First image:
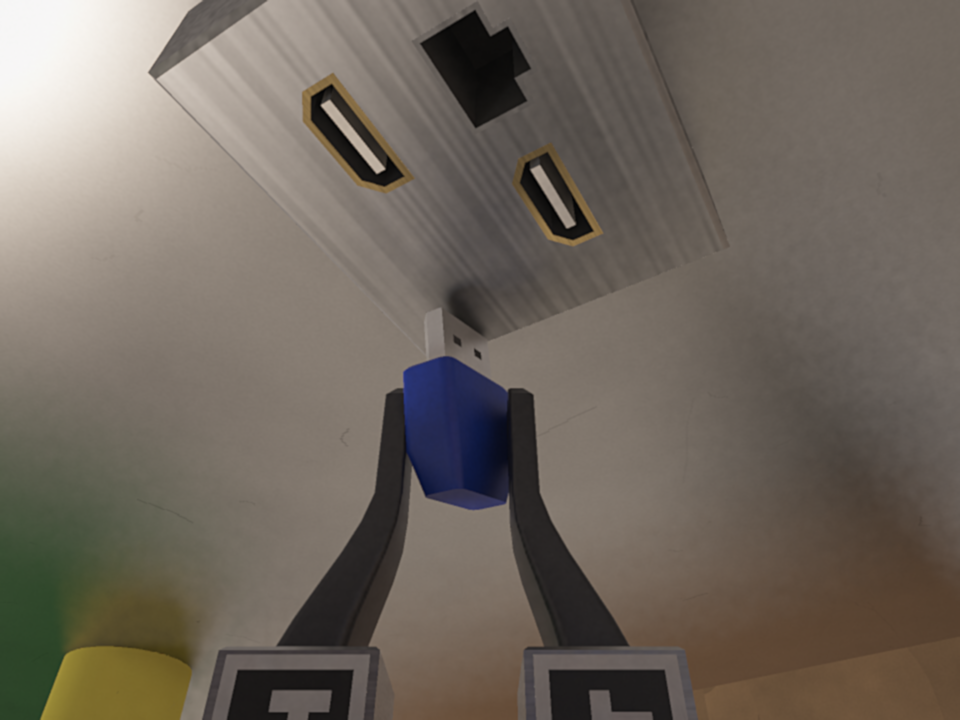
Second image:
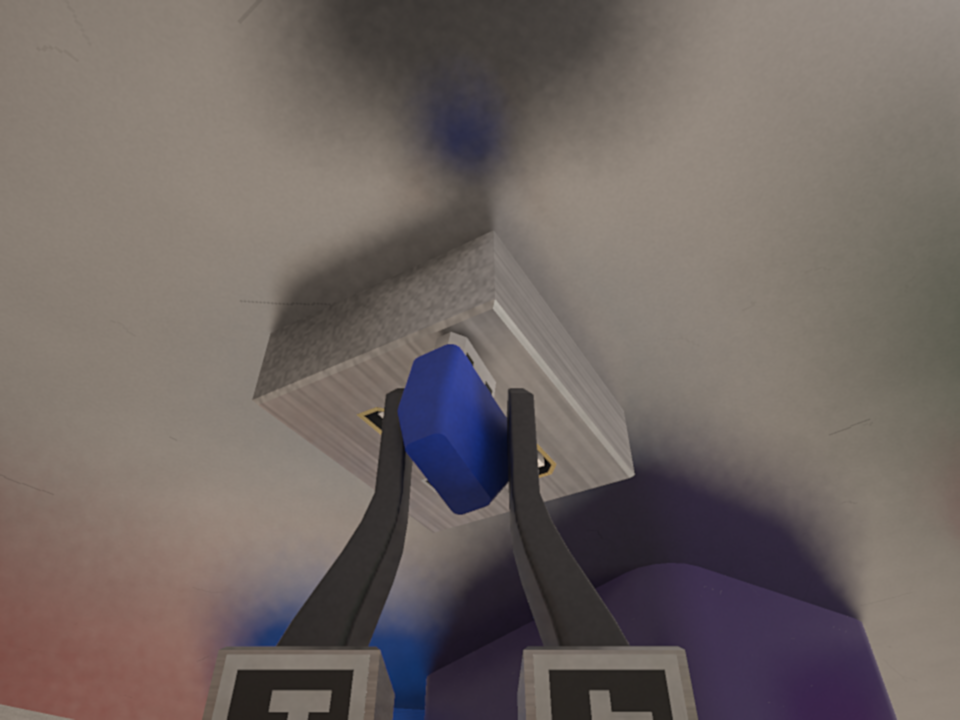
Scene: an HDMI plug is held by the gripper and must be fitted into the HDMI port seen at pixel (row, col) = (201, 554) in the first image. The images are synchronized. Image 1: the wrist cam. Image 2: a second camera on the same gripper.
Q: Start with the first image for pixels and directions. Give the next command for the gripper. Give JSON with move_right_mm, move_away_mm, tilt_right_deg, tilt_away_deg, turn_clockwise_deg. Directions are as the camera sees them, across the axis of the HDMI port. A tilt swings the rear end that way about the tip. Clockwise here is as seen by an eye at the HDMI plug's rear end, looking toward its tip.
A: {"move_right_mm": 15.2, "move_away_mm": -21.8, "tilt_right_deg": -4, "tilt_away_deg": -17, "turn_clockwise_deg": 0}
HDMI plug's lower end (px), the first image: (453, 327)
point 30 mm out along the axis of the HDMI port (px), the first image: (574, 372)
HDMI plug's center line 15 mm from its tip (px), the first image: (460, 417)
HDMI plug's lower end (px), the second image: (470, 364)
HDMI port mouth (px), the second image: (397, 431)
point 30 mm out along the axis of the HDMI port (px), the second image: (383, 581)
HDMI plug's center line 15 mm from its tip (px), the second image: (459, 419)
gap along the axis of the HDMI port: 2.1 mm
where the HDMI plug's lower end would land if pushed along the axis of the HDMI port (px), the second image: (470, 354)
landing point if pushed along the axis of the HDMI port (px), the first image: (453, 317)
